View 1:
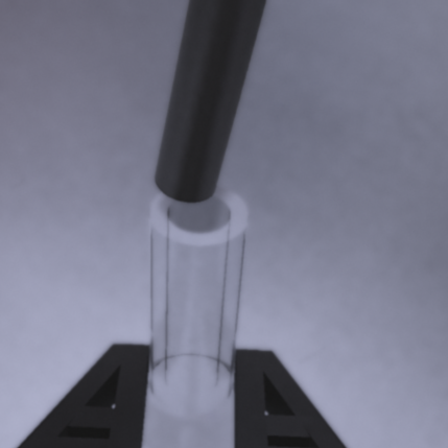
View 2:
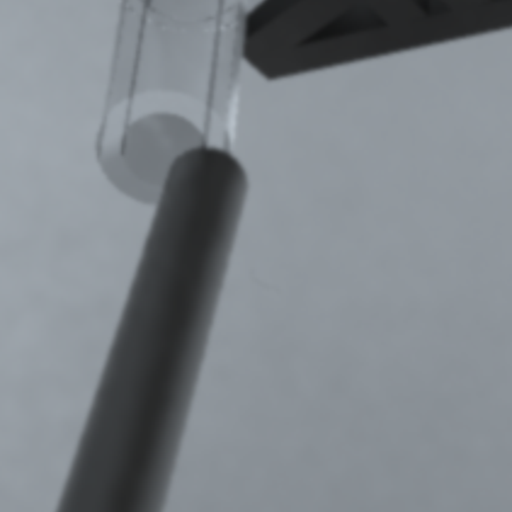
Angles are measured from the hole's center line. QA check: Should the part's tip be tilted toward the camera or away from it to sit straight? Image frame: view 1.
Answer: The tip should be tilted 3° toward the camera.
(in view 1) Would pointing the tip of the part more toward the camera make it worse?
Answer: No
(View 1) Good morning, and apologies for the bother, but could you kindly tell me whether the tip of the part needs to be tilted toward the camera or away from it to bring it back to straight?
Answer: Toward
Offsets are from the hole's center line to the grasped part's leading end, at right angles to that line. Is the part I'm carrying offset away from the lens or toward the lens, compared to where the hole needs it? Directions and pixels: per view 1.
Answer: It's offset toward the lens.
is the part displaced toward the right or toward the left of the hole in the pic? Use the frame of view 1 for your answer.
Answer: toward the left
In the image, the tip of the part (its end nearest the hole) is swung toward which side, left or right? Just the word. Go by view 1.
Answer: left
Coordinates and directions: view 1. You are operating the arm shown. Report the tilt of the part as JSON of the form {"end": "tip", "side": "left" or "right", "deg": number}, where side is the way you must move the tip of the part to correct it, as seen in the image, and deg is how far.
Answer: {"end": "tip", "side": "right", "deg": 9}
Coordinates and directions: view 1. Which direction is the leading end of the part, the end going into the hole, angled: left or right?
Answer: left
